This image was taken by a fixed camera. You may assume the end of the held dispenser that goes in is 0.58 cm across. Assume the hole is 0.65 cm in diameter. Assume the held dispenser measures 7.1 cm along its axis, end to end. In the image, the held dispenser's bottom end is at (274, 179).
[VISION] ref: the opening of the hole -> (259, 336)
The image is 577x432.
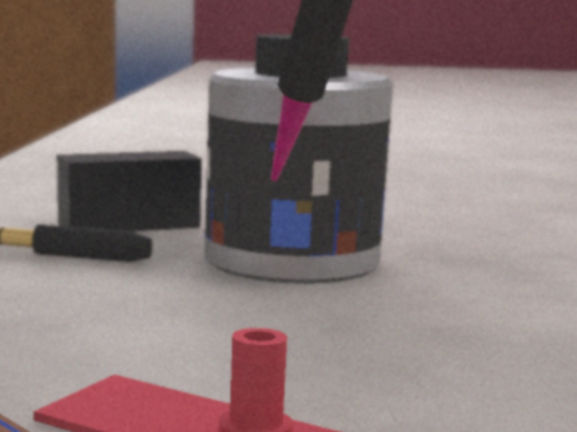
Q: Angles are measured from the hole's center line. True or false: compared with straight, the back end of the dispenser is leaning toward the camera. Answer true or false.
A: true
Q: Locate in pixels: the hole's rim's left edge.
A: (243, 335)
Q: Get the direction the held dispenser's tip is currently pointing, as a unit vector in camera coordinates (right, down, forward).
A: [-0.22, 0.81, 0.54]
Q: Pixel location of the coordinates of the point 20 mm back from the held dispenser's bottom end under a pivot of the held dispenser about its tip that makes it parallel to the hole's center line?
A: (278, 71)
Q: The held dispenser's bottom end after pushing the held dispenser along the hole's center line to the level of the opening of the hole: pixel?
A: (267, 336)
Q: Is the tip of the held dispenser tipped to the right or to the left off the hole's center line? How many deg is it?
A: 13° left
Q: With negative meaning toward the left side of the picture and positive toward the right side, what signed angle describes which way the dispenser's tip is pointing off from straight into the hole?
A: -13°
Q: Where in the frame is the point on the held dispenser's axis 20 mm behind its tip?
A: (303, 80)
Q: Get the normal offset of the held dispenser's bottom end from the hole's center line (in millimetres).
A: 1.5
